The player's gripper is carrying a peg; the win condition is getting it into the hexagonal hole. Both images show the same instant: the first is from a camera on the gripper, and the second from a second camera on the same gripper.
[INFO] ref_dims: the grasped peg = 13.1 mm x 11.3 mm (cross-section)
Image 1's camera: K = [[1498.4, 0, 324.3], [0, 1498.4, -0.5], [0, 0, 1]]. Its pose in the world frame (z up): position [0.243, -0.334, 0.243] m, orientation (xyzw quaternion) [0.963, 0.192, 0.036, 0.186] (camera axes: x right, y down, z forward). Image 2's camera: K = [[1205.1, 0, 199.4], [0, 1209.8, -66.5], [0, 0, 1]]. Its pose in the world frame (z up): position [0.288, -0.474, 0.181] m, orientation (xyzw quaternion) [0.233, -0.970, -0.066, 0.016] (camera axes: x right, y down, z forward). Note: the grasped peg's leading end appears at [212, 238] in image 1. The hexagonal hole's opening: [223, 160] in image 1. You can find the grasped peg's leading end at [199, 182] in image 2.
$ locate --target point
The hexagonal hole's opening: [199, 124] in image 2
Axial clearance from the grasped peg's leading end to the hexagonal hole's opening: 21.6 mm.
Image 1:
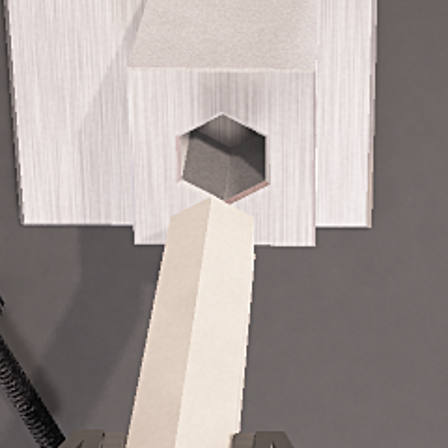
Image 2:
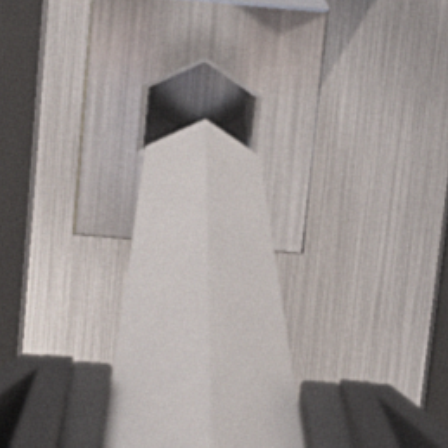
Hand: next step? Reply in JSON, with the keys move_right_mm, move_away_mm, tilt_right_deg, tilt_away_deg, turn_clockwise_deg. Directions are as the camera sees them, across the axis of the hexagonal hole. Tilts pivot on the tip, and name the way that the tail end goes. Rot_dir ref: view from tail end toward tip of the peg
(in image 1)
{"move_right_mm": -0.1, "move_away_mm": -0.5, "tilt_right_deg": 0, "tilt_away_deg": 0, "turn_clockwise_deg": 0}
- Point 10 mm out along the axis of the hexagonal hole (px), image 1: [218, 193]
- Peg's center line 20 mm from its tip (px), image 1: [201, 321]
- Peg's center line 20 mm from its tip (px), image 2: [199, 264]
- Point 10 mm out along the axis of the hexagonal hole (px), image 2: [199, 151]
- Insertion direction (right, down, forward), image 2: [0.00, -0.13, 0.99]
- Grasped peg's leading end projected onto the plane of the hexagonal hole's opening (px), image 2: [199, 120]
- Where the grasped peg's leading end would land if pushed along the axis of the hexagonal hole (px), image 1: [223, 163]
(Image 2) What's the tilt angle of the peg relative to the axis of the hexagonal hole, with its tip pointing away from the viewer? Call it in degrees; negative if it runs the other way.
0
